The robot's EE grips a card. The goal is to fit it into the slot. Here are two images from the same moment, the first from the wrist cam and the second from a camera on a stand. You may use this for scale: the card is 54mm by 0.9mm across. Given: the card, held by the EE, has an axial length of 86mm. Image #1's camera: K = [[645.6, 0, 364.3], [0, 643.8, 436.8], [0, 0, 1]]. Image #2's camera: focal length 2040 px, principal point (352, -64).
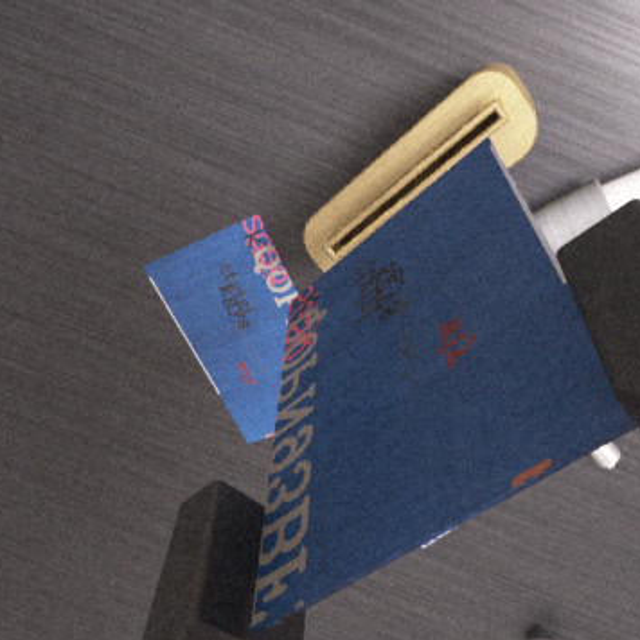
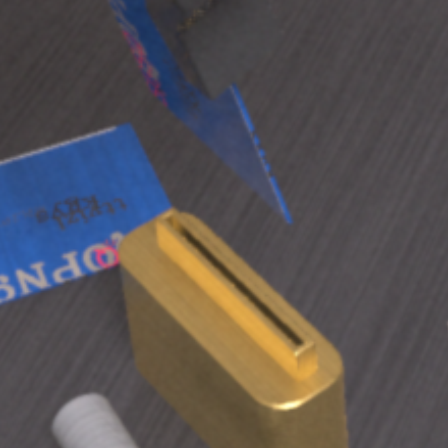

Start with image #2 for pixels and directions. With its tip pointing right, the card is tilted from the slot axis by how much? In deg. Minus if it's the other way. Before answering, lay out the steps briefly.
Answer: Tip at (219, 155)
20 mm back along its center line: (197, 105)
If it were straight, that would be at (212, 90)
The difference has a component of 16.5 px left
At about 4.47 px/mm, that's 16.5 / 4.47 = 3.7 mm
Its tail end leans asin(3.7 / 20) = 11° that way, so its tip points right
Answer: +11

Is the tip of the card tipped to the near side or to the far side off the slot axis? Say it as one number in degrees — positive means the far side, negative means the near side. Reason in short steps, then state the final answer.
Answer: If it were straight, the card would be seen about 47° from end-on
It's seen about 37° from end-on
Its tail end leans 47 - 37 = 10° to the near side, so its tip points to the far side
Answer: +10
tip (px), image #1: (382, 226)
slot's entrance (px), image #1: (408, 188)
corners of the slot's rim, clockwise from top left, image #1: (330, 247), (494, 111), (499, 119), (335, 253)
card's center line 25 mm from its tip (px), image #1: (388, 283)
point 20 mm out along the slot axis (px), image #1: (397, 205)
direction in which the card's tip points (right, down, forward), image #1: [-0.03, -0.66, 0.75]
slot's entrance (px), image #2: (232, 276)
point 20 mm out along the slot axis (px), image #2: (225, 217)
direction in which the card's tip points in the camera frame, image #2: [0.20, 0.63, 0.75]
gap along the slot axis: 40.3 mm
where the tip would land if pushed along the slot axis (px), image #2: (232, 276)
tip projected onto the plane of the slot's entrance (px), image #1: (408, 187)

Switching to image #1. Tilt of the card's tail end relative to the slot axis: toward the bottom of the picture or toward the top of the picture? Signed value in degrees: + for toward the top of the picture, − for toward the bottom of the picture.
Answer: -9

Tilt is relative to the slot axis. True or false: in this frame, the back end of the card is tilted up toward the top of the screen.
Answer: False
